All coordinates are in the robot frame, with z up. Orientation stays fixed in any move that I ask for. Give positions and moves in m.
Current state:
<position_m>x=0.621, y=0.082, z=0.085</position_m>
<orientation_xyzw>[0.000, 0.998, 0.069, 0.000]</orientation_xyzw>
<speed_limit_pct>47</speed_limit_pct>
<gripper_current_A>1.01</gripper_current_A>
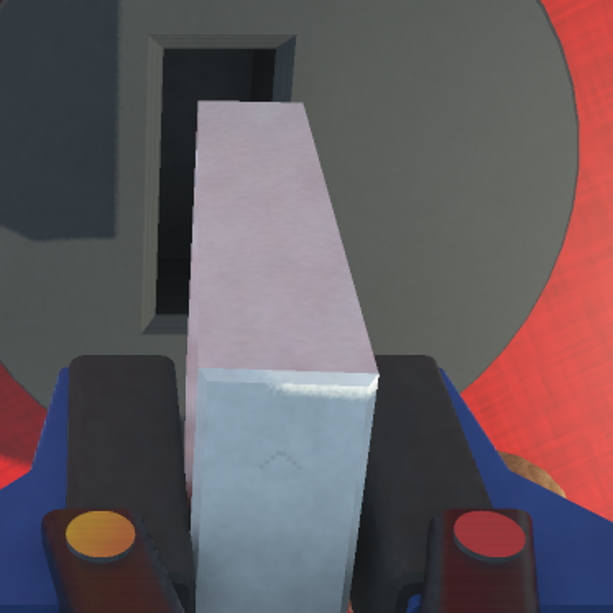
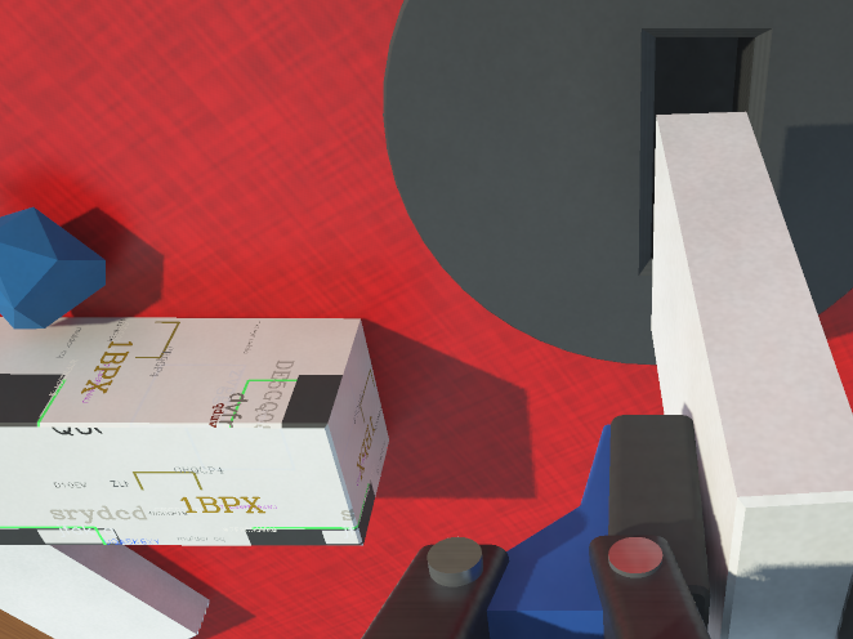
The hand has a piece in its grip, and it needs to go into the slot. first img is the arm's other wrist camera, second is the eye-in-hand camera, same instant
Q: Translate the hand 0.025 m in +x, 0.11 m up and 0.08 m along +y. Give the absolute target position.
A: x=0.646, y=0.162, z=0.195

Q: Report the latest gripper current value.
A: 1.01 A
